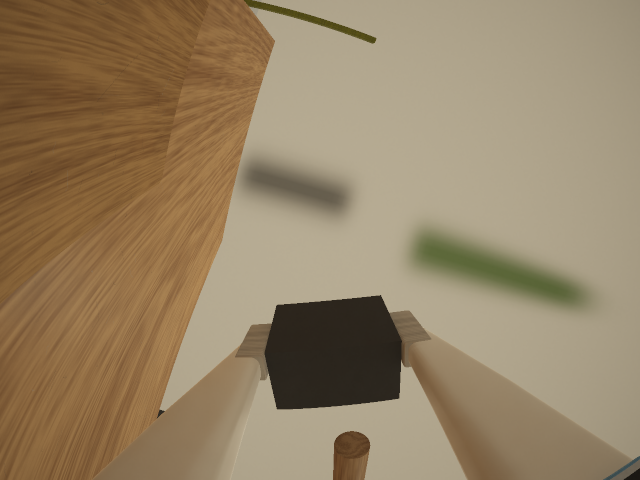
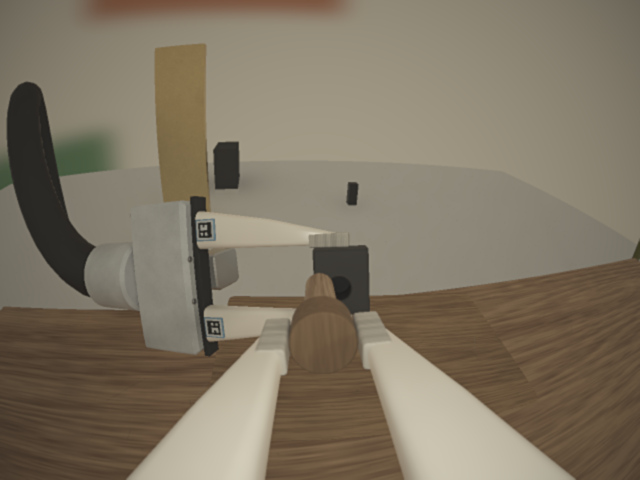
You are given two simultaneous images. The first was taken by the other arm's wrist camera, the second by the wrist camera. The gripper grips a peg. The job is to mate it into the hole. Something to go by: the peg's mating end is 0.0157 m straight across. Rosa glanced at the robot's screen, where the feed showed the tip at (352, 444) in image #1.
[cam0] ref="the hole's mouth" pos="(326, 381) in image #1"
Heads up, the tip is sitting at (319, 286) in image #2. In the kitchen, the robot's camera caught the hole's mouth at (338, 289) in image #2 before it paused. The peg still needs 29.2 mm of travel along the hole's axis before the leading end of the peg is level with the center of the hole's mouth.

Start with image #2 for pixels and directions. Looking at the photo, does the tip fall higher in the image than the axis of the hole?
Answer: yes
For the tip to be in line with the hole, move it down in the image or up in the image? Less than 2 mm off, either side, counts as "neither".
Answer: down
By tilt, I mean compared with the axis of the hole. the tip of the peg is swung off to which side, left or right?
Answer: left
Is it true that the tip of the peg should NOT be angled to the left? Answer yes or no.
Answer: yes
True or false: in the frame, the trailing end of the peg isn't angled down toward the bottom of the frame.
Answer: False
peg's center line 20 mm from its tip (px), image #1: (349, 467)
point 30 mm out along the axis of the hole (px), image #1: (331, 429)
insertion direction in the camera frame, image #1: [-0.09, -0.96, -0.25]
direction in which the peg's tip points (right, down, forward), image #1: [-0.01, -0.95, -0.33]
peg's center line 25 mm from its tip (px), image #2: (320, 300)
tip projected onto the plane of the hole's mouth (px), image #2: (321, 277)
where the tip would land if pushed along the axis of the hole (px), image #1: (349, 397)
